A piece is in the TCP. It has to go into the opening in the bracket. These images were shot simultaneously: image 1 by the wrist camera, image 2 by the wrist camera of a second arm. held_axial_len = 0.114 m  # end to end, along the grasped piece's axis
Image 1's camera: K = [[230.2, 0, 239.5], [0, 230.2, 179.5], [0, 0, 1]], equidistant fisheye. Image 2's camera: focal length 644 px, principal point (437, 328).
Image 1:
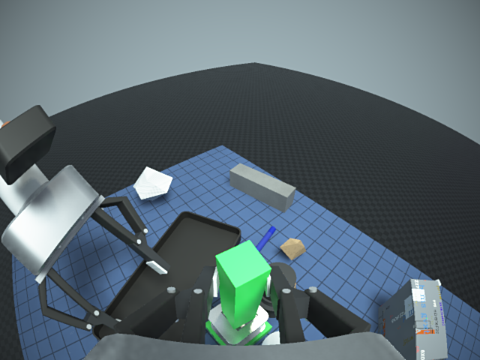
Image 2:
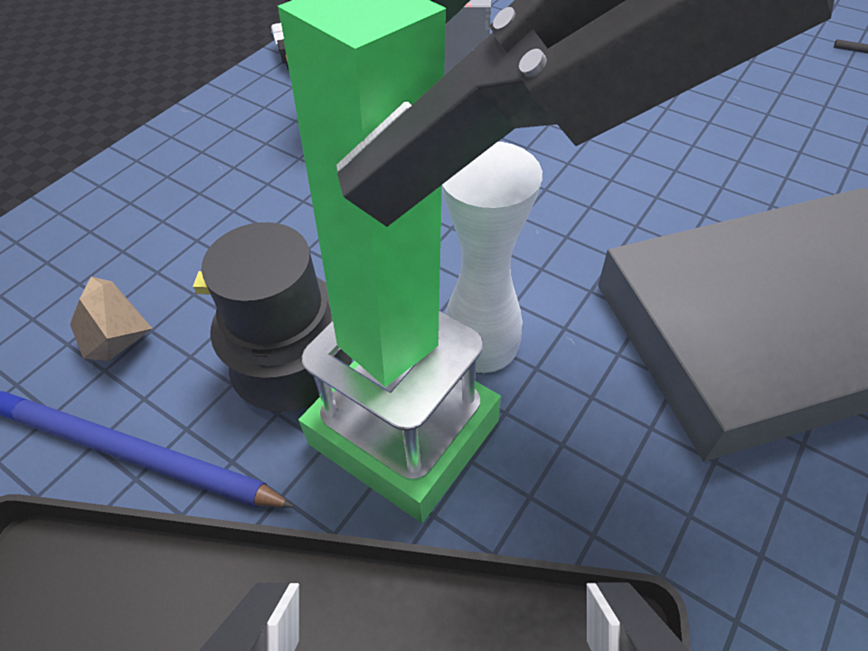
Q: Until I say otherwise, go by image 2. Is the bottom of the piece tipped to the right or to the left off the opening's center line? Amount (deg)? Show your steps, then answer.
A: Bottom at (387, 345)
50 mm back along its center line: (379, 237)
If it were straight, that would be at (372, 242)
The difference has a component of 7.5 px to the right
At about 3.52 px/mm, that's 7.5 / 3.52 = 2.1 mm
Its top leans asin(2.1 / 50) = 2° that way, so its bottom points to the left
Final answer: Left, 2°

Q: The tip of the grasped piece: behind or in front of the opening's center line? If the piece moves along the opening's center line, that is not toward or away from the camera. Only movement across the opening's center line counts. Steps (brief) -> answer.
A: Image 2: bottom at (387, 345), opening at (383, 346)
Image 1: bottom at (238, 314), opening at (239, 313)
Let g be the gap along the axis, d the offset away from image 2's camera, and s the offset to the right in image 2
s ≈ 1.3 mm
In image 2 it looks 0.0 mm out along the axis: 0.59 g + 0.81 d = 0.0
In image 1 it looks -1.5 mm across the axis (right is positive): 1.0 d - 0.08 s = -1.5
Solving: g = 1.9 mm, d = -1.4 mm
Final answer: In front

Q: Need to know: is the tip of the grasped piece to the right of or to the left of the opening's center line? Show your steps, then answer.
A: Bottom at (387, 345), opening at (383, 346)
Gap along the axis ≈ 1.9 mm
Pushed straight in, it lands at (388, 348)
Its miss has a component of 3.8 px to the right
Scale that way ≈ 2.88 px/mm
Offset = 3.8 / 2.88 = 1.3 mm
Final answer: Right

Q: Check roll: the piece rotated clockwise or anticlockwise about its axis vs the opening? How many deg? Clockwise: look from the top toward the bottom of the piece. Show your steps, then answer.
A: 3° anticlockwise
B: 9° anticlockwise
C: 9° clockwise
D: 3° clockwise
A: Across its bottom, its midline runs from (360, 365) to (413, 326)
Matched to the opening, that would run from (364, 369) to (409, 323)
So it's rolled about 9° clockwise
Final answer: C

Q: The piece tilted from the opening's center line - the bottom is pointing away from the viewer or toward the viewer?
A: Toward

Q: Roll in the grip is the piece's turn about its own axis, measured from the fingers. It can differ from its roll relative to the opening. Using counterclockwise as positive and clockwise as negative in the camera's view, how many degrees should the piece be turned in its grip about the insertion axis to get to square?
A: -31°

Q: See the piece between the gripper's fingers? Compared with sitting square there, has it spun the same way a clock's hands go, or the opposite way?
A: It has spun the opposite way to a clock's hands, by 31°.
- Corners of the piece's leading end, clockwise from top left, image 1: (221, 310), (242, 299), (254, 318), (233, 329)
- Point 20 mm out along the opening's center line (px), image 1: (239, 307)
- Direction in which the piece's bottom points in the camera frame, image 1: [-0.03, 0.76, 0.65]
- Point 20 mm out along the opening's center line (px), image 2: (378, 310)
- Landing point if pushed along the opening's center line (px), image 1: (238, 314)

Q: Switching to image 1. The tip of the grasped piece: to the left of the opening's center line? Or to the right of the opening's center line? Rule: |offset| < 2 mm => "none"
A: none

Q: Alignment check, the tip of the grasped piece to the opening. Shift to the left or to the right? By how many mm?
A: Right, 1.5 mm

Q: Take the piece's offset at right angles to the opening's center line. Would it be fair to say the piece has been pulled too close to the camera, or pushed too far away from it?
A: pulled

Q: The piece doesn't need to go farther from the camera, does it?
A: Yes, it does.
